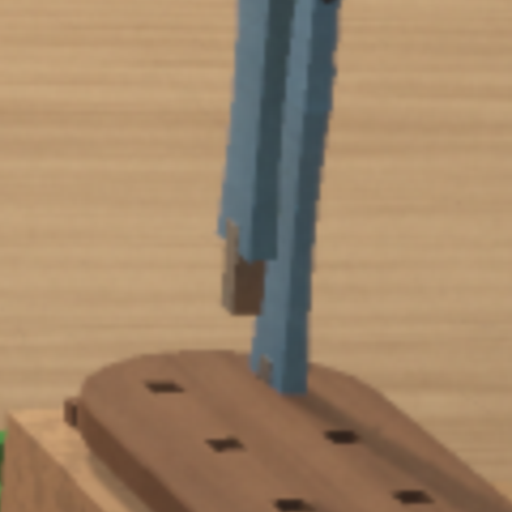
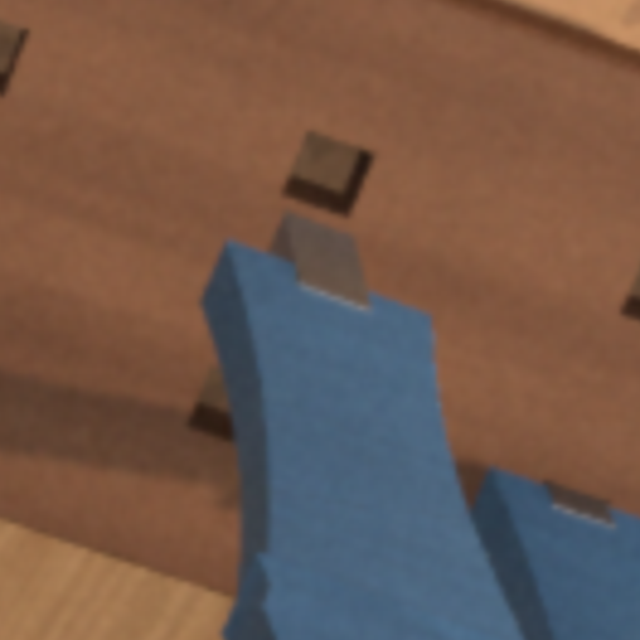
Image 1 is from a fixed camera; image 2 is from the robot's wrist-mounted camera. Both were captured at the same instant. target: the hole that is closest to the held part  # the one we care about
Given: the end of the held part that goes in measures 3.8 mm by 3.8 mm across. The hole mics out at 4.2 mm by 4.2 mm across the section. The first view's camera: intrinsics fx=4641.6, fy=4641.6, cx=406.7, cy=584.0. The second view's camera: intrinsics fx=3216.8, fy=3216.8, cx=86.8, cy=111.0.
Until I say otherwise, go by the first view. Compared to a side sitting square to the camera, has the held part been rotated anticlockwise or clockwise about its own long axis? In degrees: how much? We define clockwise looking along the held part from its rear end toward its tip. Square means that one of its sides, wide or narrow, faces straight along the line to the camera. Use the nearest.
Unclear from this view: somewhere between 32° clockwise and 29° anticlockwise. I'd look again from closer, or from another side.
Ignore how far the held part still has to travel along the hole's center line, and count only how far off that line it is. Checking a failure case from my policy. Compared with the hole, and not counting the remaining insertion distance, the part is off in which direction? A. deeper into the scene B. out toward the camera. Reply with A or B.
B
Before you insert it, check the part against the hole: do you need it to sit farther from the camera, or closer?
Farther
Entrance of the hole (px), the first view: (225,444)
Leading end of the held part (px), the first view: (241,310)
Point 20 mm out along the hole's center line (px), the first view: (237,285)
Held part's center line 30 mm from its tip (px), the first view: (260,63)
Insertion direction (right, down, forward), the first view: [-0.08, 0.93, 0.36]
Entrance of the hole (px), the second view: (328,174)
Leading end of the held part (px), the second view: (305,254)
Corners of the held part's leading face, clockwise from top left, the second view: (285,209), (353,234), (325,299), (256,274)
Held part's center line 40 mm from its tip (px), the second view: (372,597)
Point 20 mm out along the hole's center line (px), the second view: (357,296)
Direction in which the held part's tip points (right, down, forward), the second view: [0.00, -0.30, 0.95]
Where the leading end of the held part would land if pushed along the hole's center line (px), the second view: (284,149)
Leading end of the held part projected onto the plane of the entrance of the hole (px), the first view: (230,453)
